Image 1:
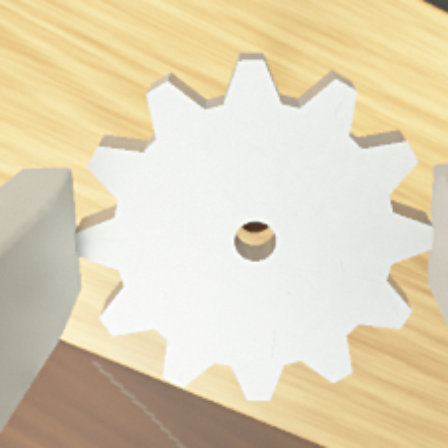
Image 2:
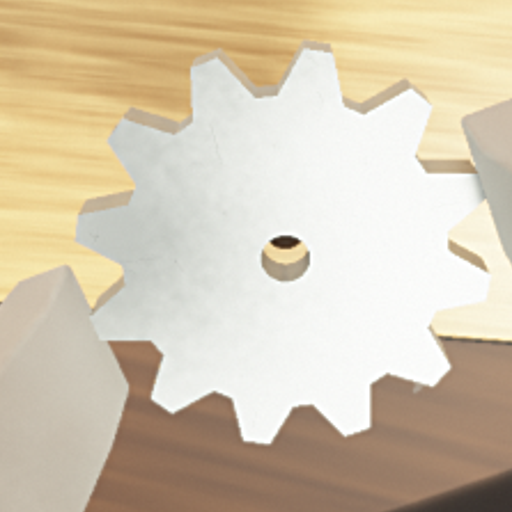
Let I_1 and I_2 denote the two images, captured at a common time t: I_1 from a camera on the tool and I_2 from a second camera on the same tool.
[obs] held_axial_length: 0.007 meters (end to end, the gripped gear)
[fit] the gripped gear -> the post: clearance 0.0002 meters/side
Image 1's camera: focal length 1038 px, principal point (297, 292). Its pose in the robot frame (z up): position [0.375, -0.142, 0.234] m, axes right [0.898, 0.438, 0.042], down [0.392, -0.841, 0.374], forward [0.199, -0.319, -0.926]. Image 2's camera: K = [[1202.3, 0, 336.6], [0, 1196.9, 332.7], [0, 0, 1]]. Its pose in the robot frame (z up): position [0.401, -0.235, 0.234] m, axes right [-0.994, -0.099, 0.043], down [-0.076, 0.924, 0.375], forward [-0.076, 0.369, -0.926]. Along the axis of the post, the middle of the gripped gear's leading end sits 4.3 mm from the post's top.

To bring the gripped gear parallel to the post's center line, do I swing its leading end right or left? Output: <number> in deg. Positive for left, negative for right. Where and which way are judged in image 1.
0
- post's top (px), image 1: (254, 217)
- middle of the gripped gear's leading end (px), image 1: (254, 225)
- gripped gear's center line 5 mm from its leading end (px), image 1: (255, 236)
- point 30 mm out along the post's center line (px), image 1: (256, 288)
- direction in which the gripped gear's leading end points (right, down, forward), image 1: [-0.05, -0.37, 0.93]
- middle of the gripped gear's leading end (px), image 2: (285, 240)
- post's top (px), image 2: (285, 231)
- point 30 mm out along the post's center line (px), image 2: (285, 310)
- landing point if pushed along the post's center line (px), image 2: (285, 231)
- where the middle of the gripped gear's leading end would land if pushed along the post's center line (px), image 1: (254, 217)
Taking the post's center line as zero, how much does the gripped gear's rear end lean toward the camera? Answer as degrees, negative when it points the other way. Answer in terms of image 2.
0
